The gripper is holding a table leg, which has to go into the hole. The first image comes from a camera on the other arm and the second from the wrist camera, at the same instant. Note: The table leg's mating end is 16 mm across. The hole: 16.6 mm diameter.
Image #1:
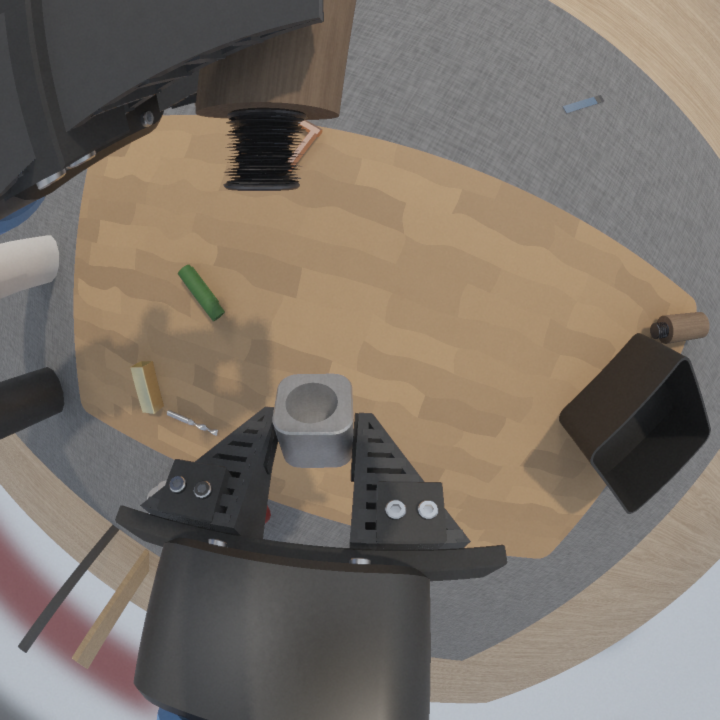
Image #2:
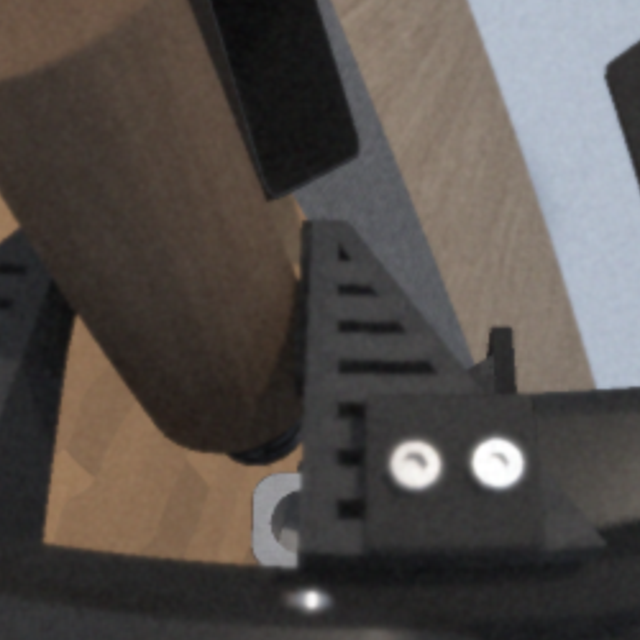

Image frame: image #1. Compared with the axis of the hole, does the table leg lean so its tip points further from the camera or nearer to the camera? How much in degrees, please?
6.9° nearer
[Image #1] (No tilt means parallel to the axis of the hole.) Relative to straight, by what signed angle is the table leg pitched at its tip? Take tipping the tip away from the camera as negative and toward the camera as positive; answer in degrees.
+6.9°
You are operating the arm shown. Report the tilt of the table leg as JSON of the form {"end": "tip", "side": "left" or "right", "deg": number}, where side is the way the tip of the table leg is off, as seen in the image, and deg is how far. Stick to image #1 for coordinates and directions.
{"end": "tip", "side": "left", "deg": 7.8}
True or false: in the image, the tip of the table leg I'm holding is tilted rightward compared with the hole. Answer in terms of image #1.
False
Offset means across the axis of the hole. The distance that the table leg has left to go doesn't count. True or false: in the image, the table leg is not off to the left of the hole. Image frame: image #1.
False
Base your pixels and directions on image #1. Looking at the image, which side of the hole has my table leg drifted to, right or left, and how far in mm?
Left, 5.5 mm
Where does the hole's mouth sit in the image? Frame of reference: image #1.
(311, 402)
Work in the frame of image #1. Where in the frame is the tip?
(261, 187)
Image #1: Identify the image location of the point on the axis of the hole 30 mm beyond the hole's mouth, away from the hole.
(301, 324)
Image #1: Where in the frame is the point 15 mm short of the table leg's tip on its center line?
(267, 115)
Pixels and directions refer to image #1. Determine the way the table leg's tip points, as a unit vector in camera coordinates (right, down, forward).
[-0.12, 0.82, 0.56]
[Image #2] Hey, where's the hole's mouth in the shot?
(306, 521)
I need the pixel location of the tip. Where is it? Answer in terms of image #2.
(263, 426)
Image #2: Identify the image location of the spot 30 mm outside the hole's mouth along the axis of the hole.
(291, 474)
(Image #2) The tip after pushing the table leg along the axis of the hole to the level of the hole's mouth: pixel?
(306, 544)
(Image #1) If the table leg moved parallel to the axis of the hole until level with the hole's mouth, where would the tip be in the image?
(293, 401)
